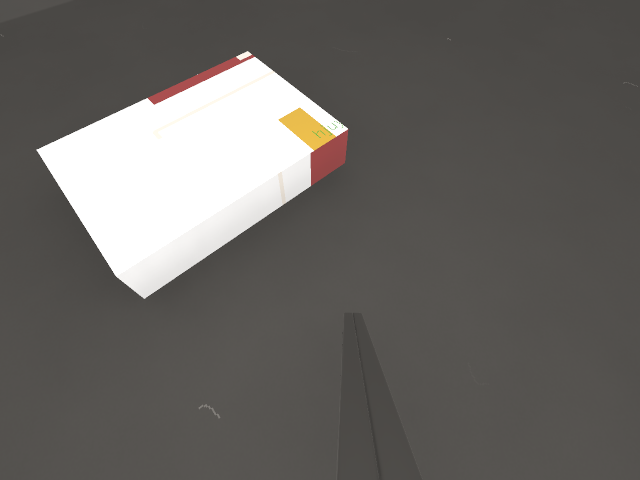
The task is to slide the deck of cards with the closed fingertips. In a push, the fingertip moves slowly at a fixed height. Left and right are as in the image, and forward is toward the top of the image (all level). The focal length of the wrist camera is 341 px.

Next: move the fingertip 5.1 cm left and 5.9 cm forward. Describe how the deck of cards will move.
It slides along with almost no turn.

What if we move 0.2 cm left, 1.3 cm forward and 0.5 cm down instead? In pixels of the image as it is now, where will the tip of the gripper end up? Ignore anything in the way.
(343, 284)

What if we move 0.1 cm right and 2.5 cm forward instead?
(351, 248)

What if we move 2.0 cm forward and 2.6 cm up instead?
(357, 219)

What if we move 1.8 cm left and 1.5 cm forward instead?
(297, 274)

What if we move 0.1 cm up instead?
(352, 316)
